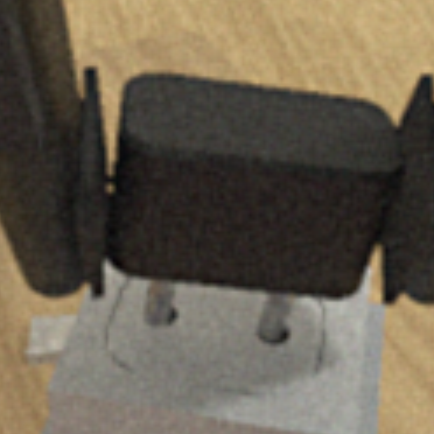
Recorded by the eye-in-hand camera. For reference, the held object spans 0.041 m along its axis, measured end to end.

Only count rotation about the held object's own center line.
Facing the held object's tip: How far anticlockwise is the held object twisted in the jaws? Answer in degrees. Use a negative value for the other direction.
0
